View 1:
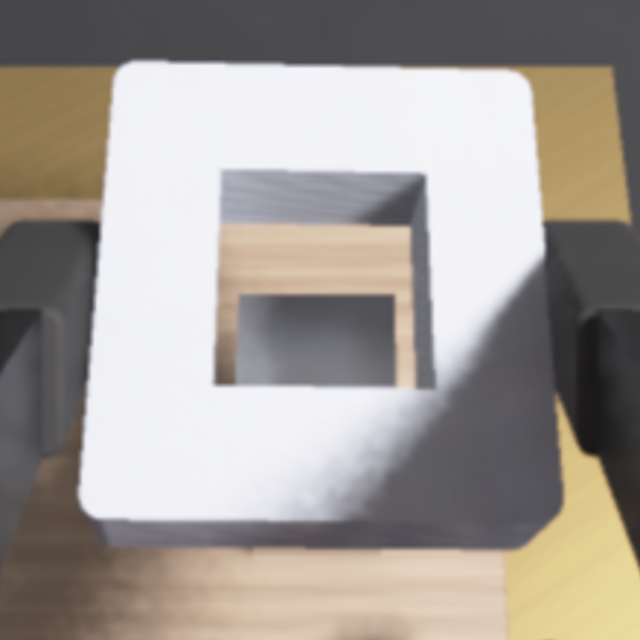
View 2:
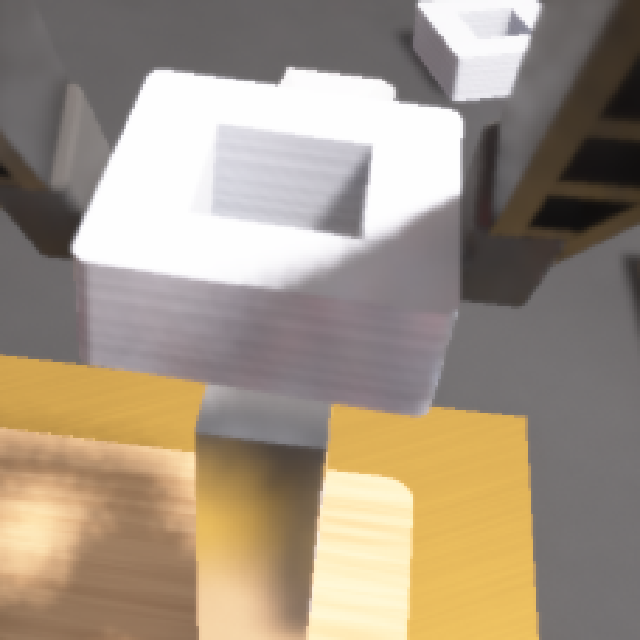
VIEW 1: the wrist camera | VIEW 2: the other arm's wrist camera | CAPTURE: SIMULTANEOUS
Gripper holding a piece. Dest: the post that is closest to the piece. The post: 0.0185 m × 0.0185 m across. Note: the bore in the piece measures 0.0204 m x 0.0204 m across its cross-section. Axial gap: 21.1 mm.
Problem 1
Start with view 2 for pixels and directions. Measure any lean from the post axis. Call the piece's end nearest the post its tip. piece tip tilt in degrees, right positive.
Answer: -3.3

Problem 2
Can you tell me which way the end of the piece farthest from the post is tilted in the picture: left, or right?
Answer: Right

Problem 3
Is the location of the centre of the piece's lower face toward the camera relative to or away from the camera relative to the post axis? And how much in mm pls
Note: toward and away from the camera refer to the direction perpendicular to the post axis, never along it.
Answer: away, 0.1 mm
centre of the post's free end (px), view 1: (316, 376)
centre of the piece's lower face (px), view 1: (314, 322)
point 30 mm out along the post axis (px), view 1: (315, 297)
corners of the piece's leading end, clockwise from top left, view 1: (123, 123), (503, 132), (534, 551), (90, 547)
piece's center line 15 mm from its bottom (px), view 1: (323, 278)
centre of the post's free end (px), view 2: (268, 394)
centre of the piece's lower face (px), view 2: (272, 279)
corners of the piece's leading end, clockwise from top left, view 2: (149, 168), (436, 210), (429, 421), (74, 363)
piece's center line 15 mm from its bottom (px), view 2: (284, 184)
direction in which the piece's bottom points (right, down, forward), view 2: [-0.06, 0.72, 0.69]
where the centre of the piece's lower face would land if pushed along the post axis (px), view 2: (267, 393)
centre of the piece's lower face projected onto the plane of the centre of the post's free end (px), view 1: (315, 375)
